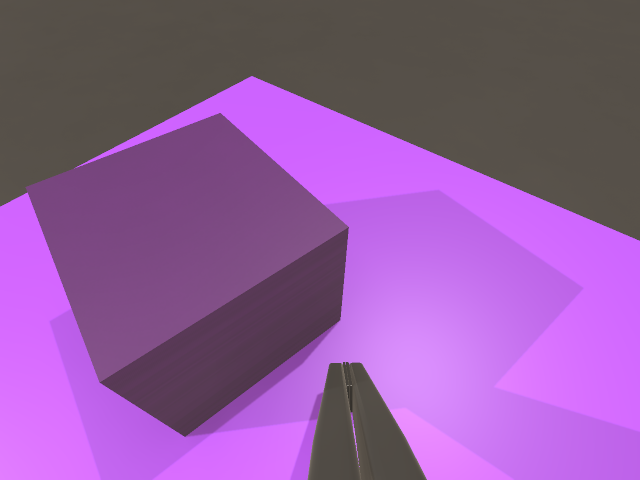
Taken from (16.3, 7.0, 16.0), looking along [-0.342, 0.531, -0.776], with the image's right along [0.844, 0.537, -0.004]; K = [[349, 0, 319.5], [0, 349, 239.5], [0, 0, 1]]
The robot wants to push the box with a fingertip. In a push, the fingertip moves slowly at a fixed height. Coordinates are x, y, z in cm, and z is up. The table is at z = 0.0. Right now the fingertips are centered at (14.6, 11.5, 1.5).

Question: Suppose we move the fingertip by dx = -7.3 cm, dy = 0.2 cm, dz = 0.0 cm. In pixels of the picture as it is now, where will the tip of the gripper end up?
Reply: (215, 287)

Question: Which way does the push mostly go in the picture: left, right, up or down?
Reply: left

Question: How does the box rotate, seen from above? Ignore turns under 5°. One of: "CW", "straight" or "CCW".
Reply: straight
